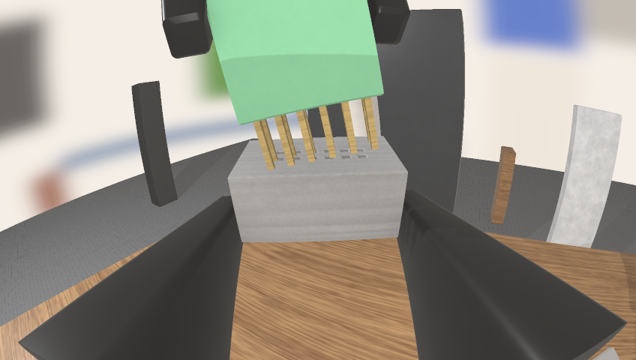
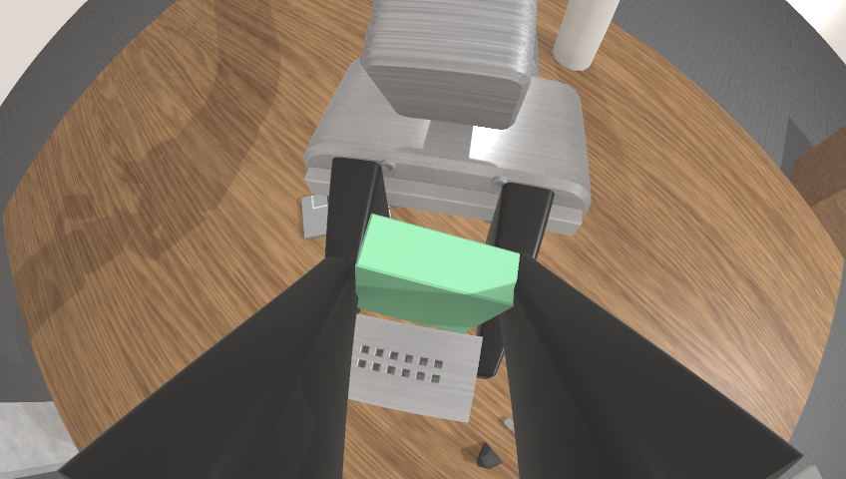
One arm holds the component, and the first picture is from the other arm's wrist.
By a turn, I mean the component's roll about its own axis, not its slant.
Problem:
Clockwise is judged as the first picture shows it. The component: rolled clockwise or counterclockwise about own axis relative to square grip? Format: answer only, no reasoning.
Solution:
Clockwise

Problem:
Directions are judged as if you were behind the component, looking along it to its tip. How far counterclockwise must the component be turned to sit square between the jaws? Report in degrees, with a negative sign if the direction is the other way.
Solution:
13

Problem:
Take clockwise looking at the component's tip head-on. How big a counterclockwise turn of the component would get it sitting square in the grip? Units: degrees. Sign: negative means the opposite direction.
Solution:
-13

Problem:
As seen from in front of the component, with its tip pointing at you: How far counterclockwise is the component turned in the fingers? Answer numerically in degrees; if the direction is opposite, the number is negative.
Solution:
13
